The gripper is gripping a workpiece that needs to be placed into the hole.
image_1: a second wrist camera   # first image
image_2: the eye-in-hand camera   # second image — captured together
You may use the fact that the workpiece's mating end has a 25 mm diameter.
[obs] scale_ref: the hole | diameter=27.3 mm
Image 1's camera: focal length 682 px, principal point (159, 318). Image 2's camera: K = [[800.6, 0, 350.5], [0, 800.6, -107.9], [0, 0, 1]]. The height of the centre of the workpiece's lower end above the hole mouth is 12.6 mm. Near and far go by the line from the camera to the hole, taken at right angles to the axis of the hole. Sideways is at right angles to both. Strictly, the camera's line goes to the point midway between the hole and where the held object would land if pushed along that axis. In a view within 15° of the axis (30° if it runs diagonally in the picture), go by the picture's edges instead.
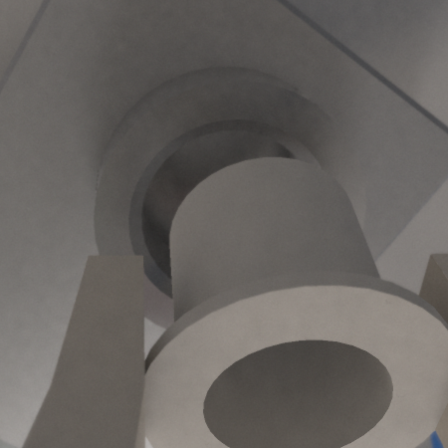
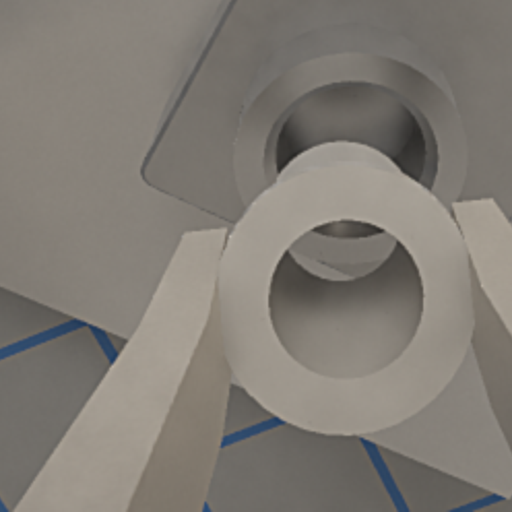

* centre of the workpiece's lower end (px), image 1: (261, 238)
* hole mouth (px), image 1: (230, 222)
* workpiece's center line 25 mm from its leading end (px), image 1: (291, 377)
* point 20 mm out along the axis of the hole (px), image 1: (252, 277)
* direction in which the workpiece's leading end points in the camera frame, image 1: [-0.02, -0.70, 0.72]
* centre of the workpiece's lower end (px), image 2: (341, 218)
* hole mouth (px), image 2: (351, 161)
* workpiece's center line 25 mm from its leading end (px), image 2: (345, 285)
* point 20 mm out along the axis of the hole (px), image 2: (356, 233)
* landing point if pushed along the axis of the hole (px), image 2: (339, 175)
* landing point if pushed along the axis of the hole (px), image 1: (246, 207)
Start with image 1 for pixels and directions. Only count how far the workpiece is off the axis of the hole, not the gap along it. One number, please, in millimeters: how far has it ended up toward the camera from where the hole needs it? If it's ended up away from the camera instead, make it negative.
+1.2 mm
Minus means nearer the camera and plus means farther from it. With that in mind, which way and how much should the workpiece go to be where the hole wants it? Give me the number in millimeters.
+1.2 mm
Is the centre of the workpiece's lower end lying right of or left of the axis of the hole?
right
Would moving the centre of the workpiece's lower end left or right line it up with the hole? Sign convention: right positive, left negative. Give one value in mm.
-3.2
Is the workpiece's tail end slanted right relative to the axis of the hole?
no
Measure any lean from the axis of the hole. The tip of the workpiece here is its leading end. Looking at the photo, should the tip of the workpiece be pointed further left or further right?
It should be pointed further left.
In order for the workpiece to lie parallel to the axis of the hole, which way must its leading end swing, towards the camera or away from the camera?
away
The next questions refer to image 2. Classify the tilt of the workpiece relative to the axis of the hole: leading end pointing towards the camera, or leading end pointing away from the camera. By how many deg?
away, 16°
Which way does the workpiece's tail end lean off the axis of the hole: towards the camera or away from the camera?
towards
